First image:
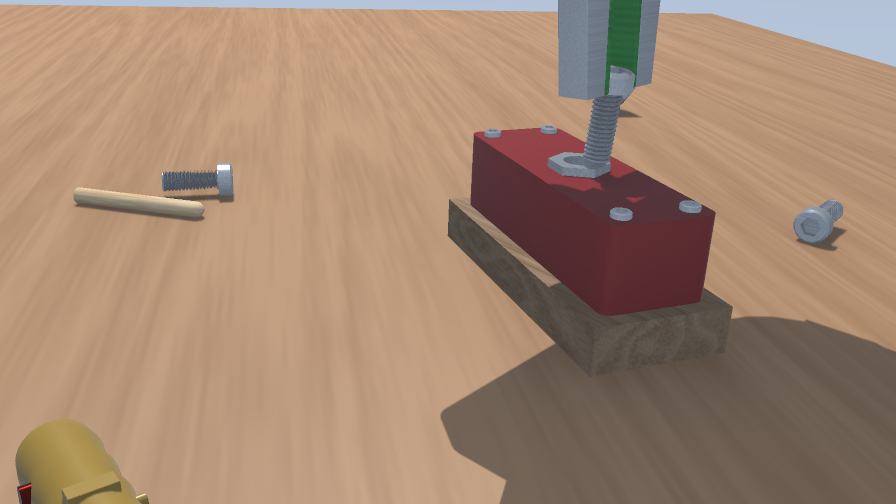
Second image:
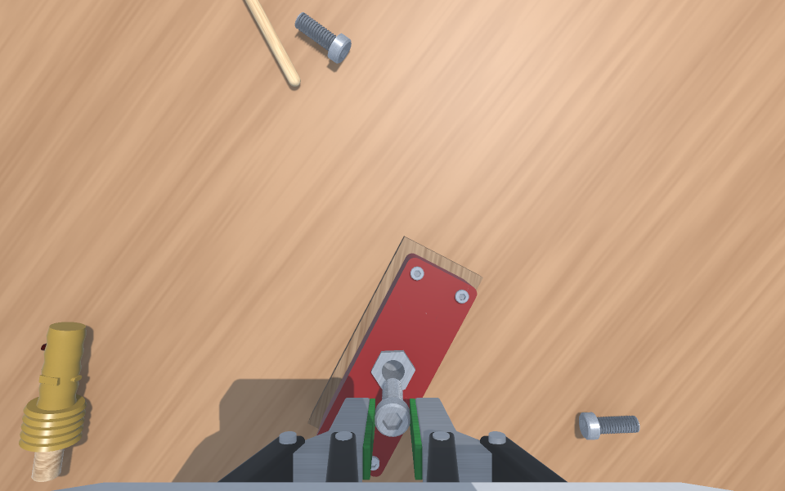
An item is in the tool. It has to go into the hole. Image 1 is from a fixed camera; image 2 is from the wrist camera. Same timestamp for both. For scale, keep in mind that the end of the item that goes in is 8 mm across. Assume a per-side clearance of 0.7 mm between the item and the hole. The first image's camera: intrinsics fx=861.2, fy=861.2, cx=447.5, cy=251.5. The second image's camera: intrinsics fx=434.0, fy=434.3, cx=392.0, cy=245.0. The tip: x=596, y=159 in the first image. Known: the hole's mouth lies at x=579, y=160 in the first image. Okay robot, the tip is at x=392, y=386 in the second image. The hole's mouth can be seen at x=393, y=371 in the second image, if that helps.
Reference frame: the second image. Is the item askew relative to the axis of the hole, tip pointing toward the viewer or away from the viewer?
toward
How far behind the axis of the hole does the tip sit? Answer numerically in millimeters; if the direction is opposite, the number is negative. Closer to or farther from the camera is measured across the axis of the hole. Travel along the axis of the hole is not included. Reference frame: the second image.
5.7
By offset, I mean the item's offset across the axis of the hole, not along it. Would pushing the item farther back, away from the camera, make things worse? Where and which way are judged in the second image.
Yes
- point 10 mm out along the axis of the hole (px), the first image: x=582, y=126
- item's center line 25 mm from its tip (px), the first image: x=612, y=72
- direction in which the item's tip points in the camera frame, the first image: [-0.10, 0.89, 0.44]
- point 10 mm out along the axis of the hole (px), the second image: x=393, y=380
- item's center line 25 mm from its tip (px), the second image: x=392, y=420
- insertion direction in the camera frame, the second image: [0.00, -0.06, 1.00]
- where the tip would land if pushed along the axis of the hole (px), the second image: x=392, y=385
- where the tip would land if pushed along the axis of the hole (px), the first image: x=595, y=165
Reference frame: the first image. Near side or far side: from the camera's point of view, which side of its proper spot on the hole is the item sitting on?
Near side
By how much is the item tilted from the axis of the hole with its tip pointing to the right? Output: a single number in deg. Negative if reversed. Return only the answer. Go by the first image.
-4
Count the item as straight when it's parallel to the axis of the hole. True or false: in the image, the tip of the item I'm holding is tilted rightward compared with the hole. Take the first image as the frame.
False
